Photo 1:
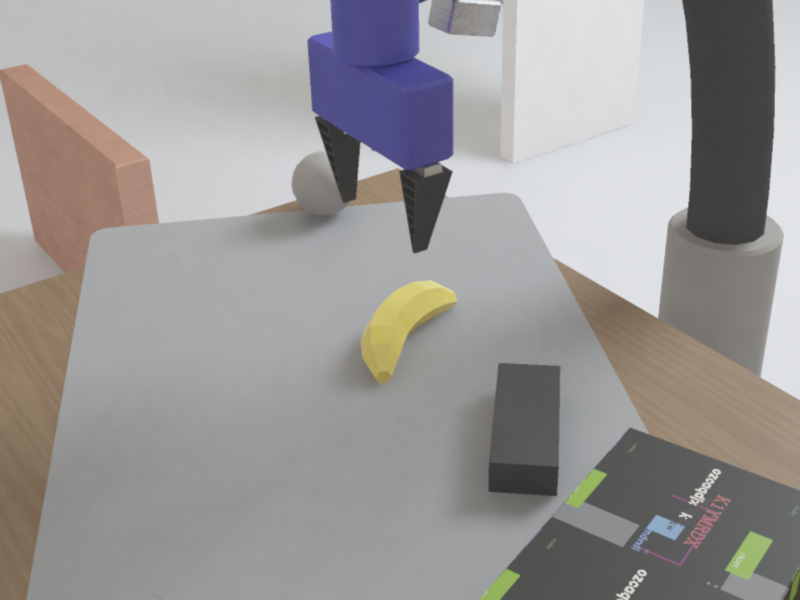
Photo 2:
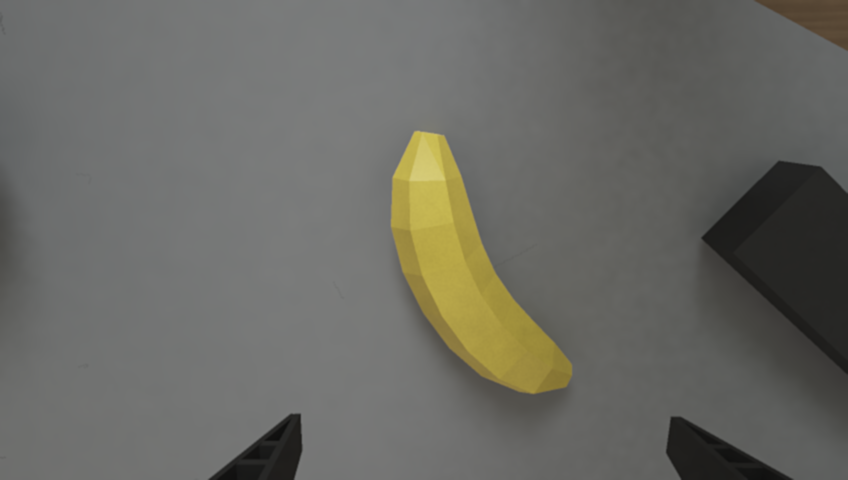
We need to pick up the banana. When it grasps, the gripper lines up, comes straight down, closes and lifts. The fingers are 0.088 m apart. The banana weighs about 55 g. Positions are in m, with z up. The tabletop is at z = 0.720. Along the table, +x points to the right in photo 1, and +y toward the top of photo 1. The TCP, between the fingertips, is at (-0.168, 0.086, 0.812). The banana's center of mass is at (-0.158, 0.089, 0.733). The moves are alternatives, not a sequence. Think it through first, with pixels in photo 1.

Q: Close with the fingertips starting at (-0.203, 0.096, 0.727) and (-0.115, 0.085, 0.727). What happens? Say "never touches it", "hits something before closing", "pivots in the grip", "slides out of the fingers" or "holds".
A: Open fingertips: (338, 323) and (460, 329)
Their height above the table: 0.007 m
Way in: clear.
The fingers overlap it by 0.020 m from their tips.
Width at the pads: 0.036 m
Once gripped, the pads press on it about 10° from head-on.
Weight: about 55 g
Center of mass: (400, 321), 0.004 m horizontally from the middle of where it's gripped
The pads can hold that.
Answer: holds

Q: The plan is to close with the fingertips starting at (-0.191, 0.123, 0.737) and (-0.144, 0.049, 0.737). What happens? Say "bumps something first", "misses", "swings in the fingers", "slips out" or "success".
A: Open fingertips: (355, 292) and (420, 346)
Their height above the table: 0.017 m
Way in: clear.
The fingers overlap it by 0.010 m from their tips.
They meet a corner or a slope.
That's too steep for friction to hold.
Answer: slips out

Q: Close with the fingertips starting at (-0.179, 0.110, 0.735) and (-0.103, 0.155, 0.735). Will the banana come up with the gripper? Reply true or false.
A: Open fingertips: (371, 303) and (471, 270)
Their height above the table: 0.015 m
Way in: clear.
The fingers overlap it by 0.009 m from their tips.
They only catch its edge, so the first finger pushes it aside.
Answer: false

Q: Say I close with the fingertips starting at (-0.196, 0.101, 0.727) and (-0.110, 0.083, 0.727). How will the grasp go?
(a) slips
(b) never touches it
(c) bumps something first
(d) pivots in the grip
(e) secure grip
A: Open fingertips: (347, 319) and (467, 330)
Their height above the table: 0.007 m
Way in: clear.
The fingers overlap it by 0.020 m from their tips.
Width at the pads: 0.036 m
Once gripped, the pads press on it about 5° from head-on.
Weight: about 55 g
Center of mass: (400, 321), 0.006 m horizontally from the middle of where it's gripped
The pads can hold that.
Answer: e

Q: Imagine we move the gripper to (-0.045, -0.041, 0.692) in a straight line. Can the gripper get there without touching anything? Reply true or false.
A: Path of the gripper's tip: (383, 224) to (580, 481)
Height above the table: 0.092 m to -0.028 m
After 0.124 m, a finger hits the box at (543, 399).
Answer: false

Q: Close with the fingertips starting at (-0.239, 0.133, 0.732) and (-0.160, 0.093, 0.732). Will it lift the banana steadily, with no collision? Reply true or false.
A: Open fingertips: (292, 293) and (397, 319)
Their height above the table: 0.012 m
Way in: a finger hits the banana at (395, 302).
Answer: false

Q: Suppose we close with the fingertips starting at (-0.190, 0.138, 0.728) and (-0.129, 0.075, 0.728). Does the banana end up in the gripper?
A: Open fingertips: (357, 292) and (442, 335)
Their height above the table: 0.008 m
Way in: clear.
The fingers overlap it by 0.019 m from their tips.
Width at the pads: 0.034 m
Once gripped, the pads press on it about 10° from head-on.
Weight: about 55 g
Center of mass: (400, 321), 0.015 m horizontally from the middle of where it's gripped
The pads can hold that.
Answer: Yes.
